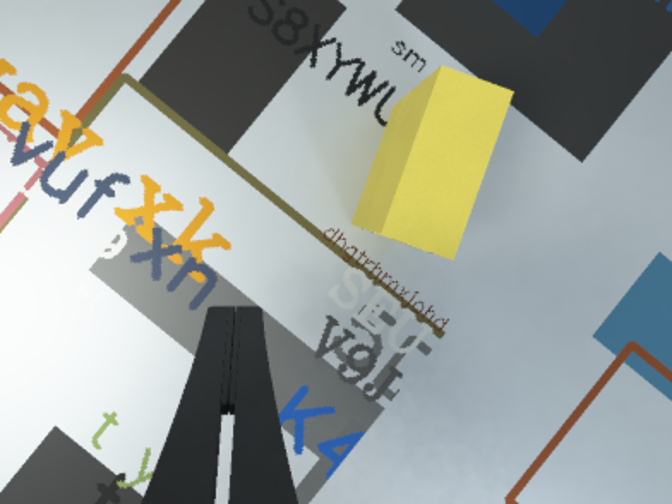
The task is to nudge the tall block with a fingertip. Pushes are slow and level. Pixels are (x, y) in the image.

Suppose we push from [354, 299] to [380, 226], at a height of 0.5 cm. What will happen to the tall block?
It slides along with almost no turn.
